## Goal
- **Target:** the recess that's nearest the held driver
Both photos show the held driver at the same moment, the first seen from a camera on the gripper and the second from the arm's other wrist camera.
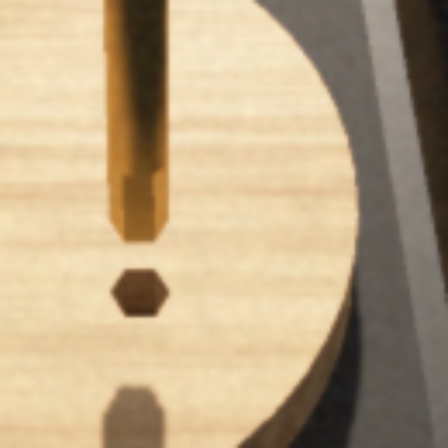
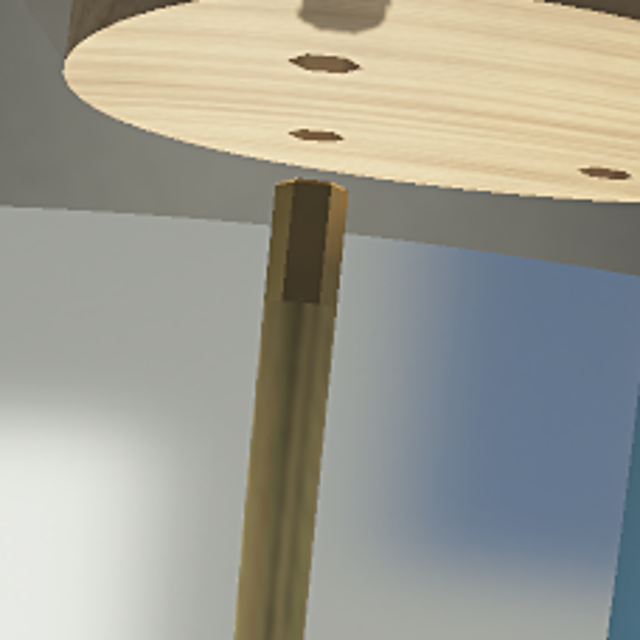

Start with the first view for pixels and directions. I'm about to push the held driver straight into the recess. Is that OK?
Yes. It's lined up and straight, so push it straight in.
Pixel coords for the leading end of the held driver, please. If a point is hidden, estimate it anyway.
[138, 222]
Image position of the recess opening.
[140, 292]
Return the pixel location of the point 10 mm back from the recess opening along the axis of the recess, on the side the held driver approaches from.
[139, 225]
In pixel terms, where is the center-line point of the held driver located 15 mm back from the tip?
[137, 113]
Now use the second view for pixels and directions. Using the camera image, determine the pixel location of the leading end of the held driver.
[312, 184]
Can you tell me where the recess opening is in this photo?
[325, 64]
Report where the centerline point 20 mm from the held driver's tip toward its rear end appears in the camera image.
[288, 428]
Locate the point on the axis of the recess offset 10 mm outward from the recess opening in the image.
[312, 181]
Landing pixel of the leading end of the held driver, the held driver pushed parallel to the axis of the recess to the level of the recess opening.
[325, 64]
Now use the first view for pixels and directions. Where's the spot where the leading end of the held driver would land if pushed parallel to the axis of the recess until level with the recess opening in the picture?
[140, 291]
